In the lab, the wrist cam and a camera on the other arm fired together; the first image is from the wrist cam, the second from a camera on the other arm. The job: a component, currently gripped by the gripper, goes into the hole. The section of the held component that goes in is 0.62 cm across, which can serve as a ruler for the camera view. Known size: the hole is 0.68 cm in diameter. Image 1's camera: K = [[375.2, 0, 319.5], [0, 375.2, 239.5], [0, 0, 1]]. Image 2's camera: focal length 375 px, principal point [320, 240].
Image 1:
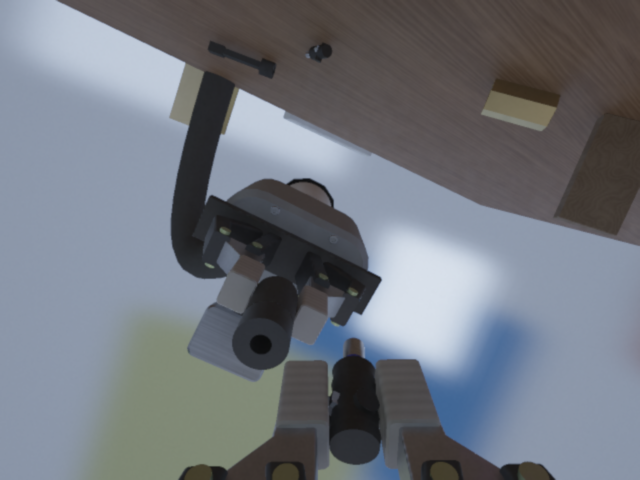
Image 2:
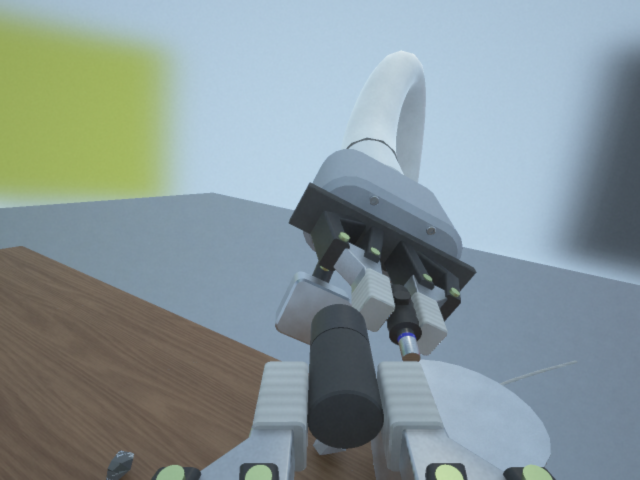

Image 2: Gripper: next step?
Tilt the component's tail end 3° to the left and 9° away from the viewer, pivoting on its tip. Move the component 21 mm to the left and 18 mm toward the viewer. Then push it straight in.
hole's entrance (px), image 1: [260, 344]
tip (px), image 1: [353, 345]
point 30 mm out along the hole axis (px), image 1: [238, 414]
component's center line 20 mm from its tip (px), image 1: [354, 398]
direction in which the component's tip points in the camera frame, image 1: [0.08, -0.39, 0.92]
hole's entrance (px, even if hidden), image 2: [338, 328]
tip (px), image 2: [411, 358]
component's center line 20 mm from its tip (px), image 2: [401, 317]
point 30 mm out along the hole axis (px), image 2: [335, 283]
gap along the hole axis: 1 mm
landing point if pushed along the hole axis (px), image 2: [412, 361]
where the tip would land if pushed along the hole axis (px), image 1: [353, 343]
